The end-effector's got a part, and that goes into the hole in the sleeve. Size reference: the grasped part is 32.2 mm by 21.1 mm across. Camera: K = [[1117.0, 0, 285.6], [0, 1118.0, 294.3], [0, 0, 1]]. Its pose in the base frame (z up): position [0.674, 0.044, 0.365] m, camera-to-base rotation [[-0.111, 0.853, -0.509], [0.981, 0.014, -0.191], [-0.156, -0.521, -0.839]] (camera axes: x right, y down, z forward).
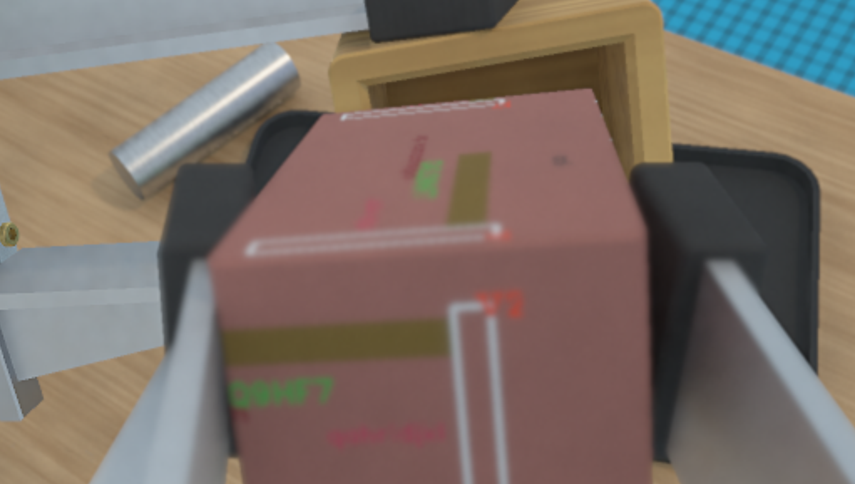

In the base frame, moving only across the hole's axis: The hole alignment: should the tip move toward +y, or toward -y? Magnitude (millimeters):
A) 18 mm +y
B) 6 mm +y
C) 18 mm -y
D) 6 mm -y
B
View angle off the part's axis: 15 deg
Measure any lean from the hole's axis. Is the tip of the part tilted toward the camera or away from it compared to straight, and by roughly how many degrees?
Away from the camera, 4°
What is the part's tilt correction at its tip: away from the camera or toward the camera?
The tip needs 4° toward the camera.
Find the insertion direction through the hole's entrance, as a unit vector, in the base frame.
[-0.82, -0.06, -0.57]
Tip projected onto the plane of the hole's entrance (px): (458, 147)
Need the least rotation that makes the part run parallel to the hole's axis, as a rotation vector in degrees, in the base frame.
[-2, 4, 3]
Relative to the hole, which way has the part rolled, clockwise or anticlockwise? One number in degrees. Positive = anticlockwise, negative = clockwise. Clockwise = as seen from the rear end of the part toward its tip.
-3
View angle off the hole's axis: 17 deg
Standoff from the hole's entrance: 17 mm
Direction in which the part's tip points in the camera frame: [0.19, -0.34, 0.92]
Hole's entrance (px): (504, 149)
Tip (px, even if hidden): (460, 185)
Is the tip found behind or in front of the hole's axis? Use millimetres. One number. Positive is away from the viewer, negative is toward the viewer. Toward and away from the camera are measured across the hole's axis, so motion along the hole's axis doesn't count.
-1
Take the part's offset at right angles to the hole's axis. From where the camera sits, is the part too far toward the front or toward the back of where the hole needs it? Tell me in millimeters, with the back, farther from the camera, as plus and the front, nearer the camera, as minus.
-1 mm
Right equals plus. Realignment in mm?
6 mm
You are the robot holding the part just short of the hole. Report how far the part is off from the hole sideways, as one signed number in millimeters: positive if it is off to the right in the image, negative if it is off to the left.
-6 mm
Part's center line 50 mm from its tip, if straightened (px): (474, 372)
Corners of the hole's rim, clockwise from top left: (366, 87), (625, 43), (639, 209), (393, 244)
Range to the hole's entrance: 15.8 cm
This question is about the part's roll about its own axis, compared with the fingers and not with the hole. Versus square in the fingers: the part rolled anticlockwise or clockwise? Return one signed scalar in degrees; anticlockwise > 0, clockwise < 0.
7
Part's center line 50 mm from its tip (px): (435, 337)
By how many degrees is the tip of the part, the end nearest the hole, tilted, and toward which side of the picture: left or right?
3° to the right
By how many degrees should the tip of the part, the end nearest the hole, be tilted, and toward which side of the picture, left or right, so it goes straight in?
3° to the left
